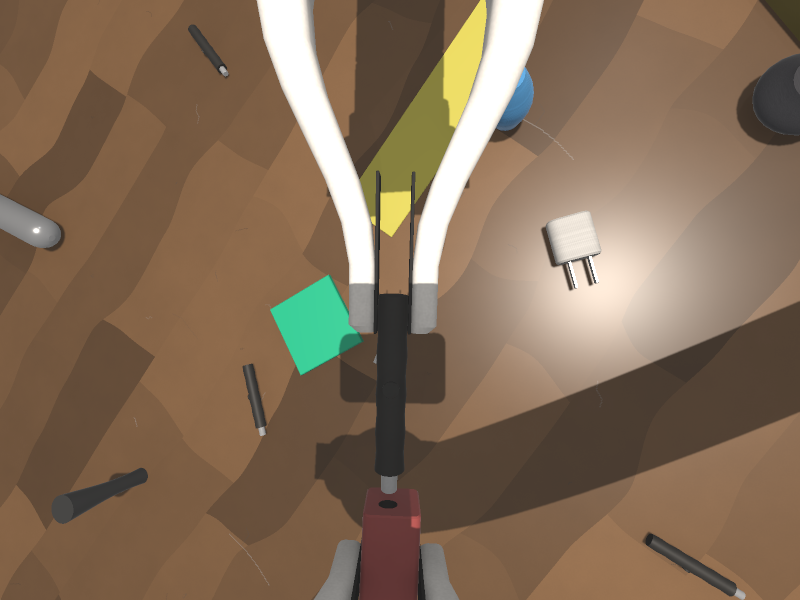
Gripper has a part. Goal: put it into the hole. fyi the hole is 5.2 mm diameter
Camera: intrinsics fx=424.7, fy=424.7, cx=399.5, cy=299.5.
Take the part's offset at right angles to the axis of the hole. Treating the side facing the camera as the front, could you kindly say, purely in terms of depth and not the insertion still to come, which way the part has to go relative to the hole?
Toward the front
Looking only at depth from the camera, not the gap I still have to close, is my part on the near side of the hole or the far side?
It's on the far side.
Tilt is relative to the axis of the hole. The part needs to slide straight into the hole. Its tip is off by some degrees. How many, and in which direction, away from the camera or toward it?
10.2 degrees, away from the camera.
